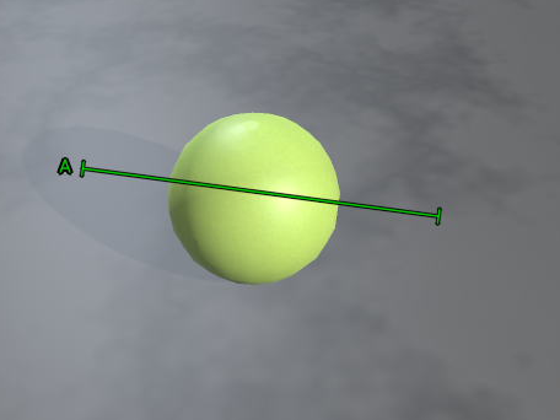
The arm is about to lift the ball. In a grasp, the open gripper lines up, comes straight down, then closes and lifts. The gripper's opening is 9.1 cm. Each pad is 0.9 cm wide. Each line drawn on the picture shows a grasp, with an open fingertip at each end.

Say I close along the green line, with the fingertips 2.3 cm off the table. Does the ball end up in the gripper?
Yes
